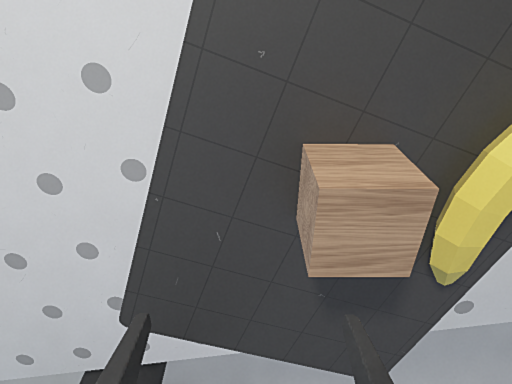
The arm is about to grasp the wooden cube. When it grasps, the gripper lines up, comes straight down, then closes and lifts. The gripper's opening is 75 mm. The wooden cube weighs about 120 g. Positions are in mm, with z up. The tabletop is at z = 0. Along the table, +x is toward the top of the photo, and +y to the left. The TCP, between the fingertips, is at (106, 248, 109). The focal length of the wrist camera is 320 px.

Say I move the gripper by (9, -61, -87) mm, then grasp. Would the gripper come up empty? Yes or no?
No

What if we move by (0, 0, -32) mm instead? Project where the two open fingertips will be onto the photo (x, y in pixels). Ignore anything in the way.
(169, 262) and (326, 264)

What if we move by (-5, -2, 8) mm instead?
(150, 347) and (350, 348)

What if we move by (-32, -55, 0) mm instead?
(287, 366) and (456, 367)

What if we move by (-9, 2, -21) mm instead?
(161, 292) and (324, 294)

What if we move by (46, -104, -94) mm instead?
(364, 125) and (494, 127)

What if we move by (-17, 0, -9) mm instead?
(162, 328) and (333, 329)

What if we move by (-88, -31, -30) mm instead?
(238, 374) and (361, 375)

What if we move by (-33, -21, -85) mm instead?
(225, 244) and (336, 246)
